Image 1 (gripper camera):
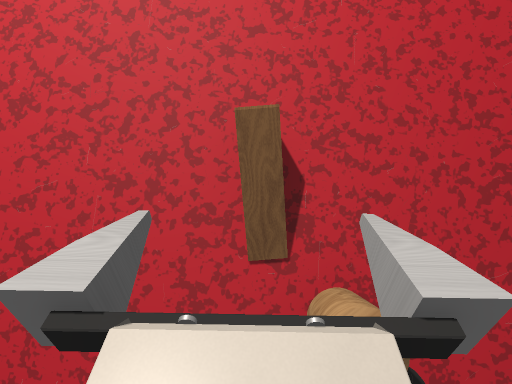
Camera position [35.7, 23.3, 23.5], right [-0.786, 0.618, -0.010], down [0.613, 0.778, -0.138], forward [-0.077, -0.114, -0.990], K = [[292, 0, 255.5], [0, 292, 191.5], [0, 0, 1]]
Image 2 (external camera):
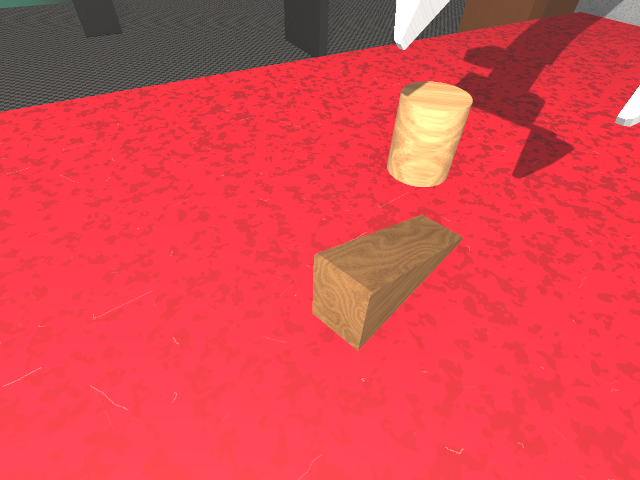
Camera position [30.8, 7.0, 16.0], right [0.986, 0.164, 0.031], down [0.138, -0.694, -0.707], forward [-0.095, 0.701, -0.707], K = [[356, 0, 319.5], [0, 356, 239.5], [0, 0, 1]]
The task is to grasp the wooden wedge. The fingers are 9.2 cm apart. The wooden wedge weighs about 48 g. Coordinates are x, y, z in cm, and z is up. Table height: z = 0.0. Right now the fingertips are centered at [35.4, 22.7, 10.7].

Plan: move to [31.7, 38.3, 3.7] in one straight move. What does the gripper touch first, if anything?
The cylinder
